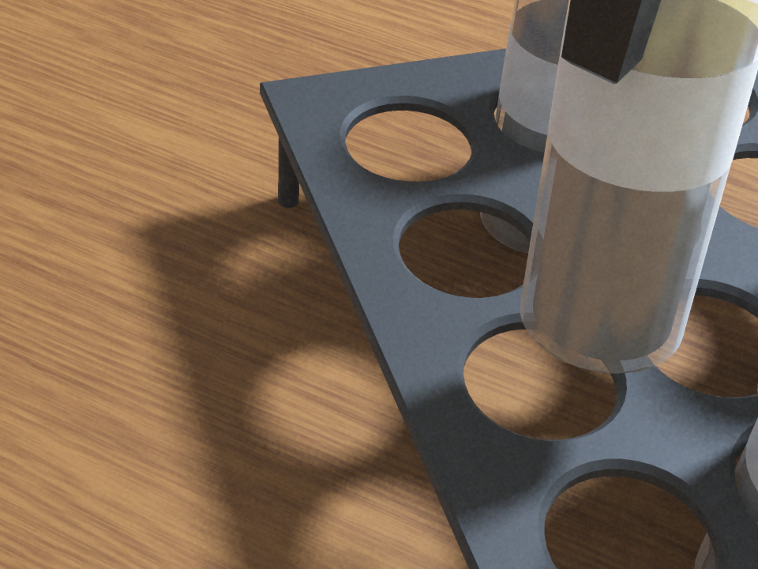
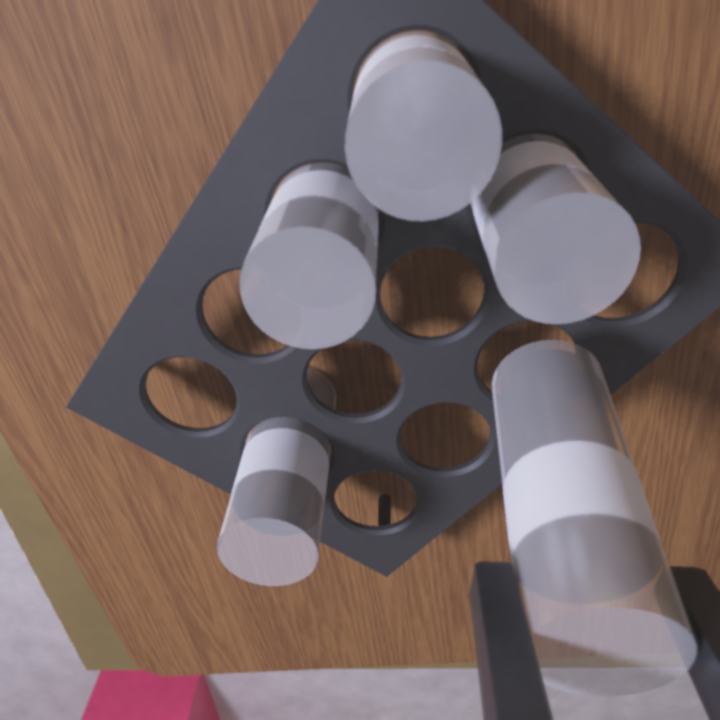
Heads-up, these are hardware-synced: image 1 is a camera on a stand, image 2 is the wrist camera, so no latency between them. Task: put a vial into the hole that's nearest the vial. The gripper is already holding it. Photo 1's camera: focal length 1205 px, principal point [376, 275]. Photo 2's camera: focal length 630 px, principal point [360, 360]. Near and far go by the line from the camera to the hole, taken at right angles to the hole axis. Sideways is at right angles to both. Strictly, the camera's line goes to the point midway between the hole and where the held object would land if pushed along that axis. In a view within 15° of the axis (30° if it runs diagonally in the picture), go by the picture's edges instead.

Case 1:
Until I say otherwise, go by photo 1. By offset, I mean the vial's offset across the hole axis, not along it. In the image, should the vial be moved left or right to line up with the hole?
Left

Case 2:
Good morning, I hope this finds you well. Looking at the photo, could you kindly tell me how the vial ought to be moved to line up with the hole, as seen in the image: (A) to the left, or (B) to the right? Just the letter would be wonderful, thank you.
A

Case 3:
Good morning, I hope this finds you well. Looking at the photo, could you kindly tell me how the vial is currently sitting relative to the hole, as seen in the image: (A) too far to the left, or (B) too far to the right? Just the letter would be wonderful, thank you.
B

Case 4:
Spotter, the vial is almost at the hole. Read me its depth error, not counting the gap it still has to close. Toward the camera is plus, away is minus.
+2.3 mm

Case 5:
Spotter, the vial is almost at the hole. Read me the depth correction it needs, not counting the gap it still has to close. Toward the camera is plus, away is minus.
-2.3 mm

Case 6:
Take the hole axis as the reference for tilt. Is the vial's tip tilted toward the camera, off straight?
Yes.

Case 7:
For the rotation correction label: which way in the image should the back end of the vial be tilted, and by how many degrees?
Right, 2°

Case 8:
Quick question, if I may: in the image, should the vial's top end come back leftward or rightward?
It should come back 2° rightward.
